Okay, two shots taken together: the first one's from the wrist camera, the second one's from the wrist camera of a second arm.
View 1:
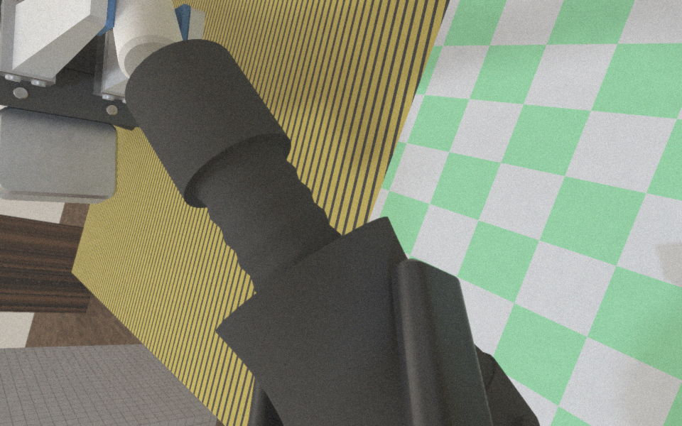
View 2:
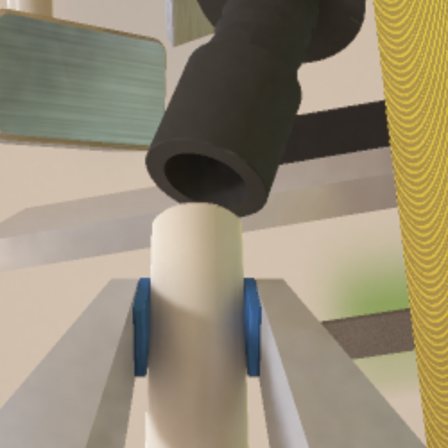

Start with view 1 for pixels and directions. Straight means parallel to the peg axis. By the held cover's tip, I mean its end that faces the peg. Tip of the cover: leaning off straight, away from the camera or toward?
Toward

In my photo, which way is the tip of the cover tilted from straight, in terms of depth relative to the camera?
Toward the camera

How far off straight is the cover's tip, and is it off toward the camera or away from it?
9°, toward the camera

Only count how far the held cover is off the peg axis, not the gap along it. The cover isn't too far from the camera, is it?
No, it isn't.

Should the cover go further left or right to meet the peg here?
left

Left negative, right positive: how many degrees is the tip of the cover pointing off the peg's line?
-16°
